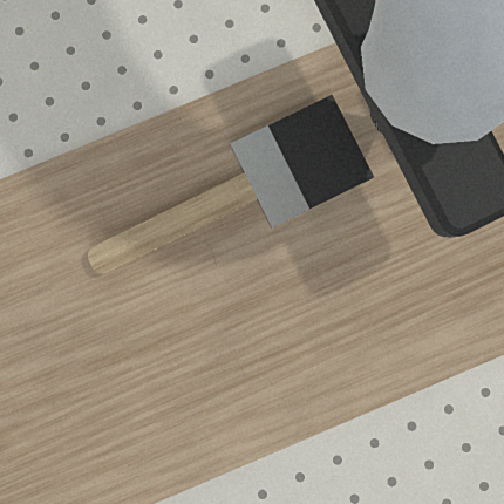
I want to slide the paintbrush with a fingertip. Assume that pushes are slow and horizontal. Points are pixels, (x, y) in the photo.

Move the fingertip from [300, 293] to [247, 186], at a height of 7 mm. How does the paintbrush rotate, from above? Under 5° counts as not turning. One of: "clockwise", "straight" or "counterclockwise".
clockwise
